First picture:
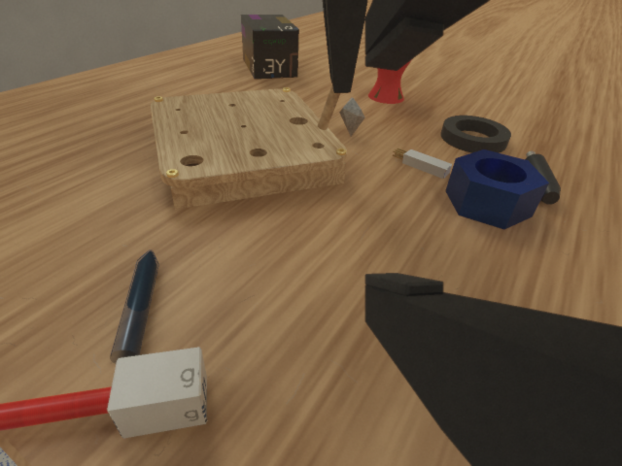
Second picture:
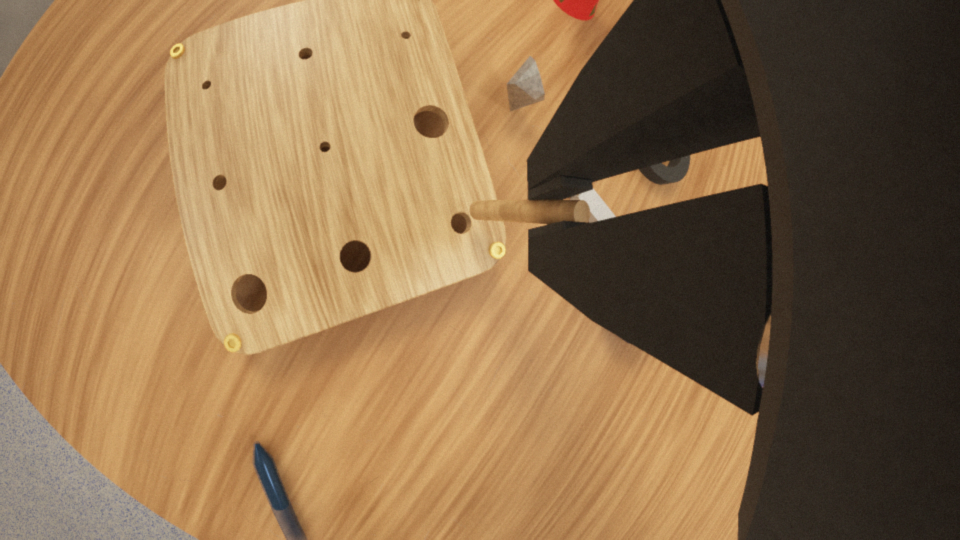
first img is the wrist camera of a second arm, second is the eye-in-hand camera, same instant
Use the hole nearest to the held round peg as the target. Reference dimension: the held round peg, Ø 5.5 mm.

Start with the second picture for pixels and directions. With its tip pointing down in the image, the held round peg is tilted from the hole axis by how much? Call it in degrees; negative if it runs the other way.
-11

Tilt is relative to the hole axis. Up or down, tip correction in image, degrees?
Down 11°

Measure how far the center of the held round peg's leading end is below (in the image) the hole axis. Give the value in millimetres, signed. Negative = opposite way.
-2

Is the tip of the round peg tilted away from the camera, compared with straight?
No

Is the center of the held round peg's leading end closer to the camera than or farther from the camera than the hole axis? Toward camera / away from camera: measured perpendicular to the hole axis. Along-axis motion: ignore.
Farther
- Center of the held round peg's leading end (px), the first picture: [322, 127]
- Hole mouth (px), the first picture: [318, 145]
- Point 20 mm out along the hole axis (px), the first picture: [320, 109]
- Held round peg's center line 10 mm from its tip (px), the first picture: [328, 110]
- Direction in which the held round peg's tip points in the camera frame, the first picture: [-0.30, 0.67, 0.68]
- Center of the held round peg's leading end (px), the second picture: [477, 210]
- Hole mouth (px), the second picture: [461, 222]
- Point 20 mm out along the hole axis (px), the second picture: [486, 215]
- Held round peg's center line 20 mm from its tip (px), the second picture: [525, 211]
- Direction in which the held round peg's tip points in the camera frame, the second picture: [-0.58, -0.15, 0.80]
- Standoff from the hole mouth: 9 mm
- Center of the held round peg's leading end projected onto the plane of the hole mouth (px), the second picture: [466, 213]
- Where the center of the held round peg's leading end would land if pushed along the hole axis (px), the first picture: [321, 143]
